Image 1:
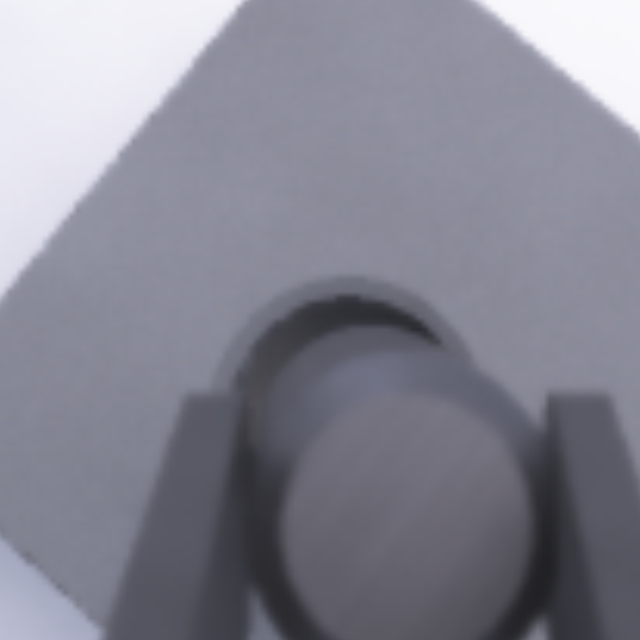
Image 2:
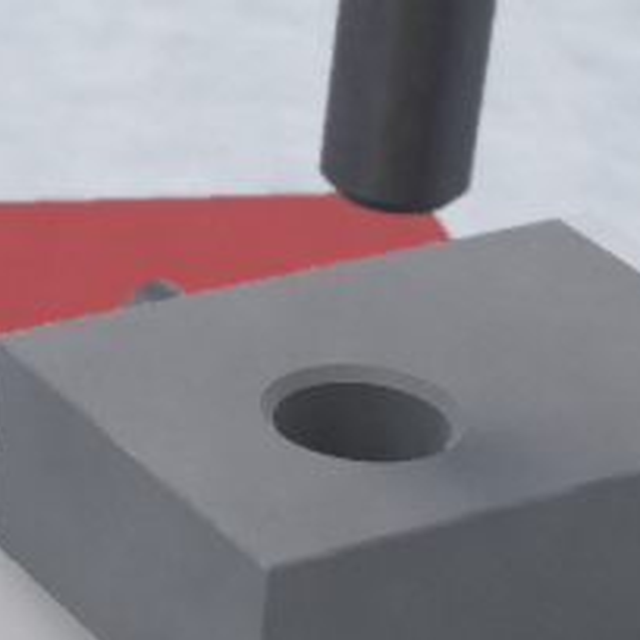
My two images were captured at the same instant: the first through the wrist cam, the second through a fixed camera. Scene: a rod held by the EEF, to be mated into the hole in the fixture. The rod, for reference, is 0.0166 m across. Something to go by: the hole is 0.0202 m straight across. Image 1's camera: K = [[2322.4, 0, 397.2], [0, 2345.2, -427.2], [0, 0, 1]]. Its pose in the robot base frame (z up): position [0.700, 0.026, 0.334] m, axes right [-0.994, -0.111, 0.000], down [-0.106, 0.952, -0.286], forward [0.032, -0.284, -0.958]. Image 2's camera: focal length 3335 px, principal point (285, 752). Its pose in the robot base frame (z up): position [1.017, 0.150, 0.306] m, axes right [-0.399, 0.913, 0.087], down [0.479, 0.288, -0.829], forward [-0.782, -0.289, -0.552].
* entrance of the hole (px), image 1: (347, 426)
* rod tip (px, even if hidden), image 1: (370, 448)
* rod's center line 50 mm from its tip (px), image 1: (407, 526)
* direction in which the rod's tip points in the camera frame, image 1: [-0.05, 0.28, 0.96]
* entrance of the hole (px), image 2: (363, 412)
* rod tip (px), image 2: (392, 192)
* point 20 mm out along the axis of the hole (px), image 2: (381, 249)
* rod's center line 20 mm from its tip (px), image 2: (415, 14)
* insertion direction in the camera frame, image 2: [-0.09, 0.83, 0.55]
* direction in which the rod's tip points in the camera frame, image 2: [-0.11, 0.85, 0.51]
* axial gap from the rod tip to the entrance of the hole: 26 mm
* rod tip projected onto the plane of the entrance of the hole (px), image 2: (368, 403)
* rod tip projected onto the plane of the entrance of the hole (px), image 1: (374, 425)
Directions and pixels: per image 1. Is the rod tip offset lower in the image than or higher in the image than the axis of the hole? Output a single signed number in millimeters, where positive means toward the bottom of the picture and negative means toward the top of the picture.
0
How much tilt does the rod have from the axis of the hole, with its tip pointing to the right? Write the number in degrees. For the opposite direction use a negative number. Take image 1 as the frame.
-3
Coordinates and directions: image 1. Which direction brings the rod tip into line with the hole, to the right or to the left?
left
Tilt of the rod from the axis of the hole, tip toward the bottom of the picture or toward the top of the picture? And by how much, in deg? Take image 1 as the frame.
0°
